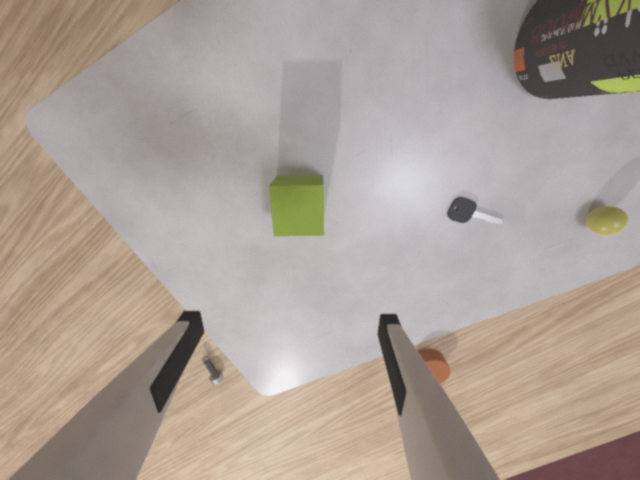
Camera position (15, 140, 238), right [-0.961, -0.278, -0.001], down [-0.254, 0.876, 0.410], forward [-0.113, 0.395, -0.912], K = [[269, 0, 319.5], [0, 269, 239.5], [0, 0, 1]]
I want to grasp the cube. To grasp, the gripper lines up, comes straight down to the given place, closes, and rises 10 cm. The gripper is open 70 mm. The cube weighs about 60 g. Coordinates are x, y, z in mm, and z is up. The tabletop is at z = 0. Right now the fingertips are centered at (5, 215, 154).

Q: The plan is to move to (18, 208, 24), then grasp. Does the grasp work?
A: Yes.
